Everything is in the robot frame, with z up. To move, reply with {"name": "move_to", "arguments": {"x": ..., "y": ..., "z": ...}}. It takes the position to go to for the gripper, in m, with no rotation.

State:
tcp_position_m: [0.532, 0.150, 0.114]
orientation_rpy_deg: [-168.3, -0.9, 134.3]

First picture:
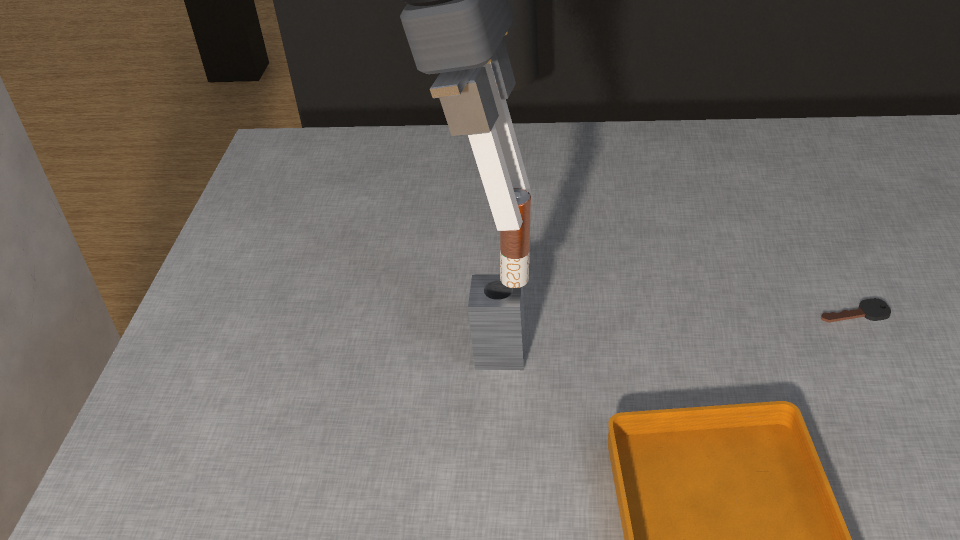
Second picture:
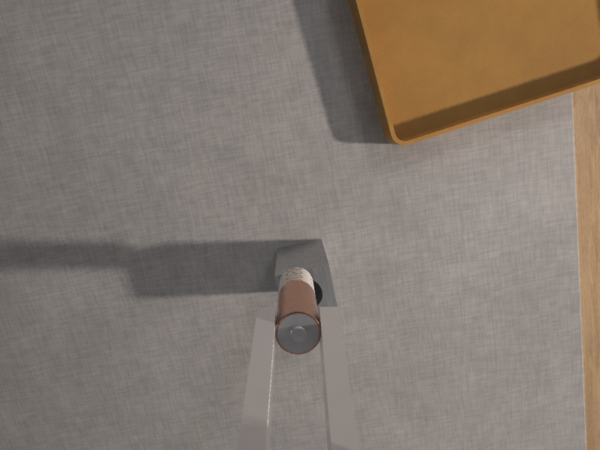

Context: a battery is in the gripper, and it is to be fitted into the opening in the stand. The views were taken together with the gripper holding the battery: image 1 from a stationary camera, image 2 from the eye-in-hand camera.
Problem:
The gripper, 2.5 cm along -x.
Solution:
{"name": "move_to", "arguments": {"x": 0.507, "y": 0.150, "z": 0.114}}
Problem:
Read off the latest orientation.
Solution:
[-168.3, -0.9, 134.3]
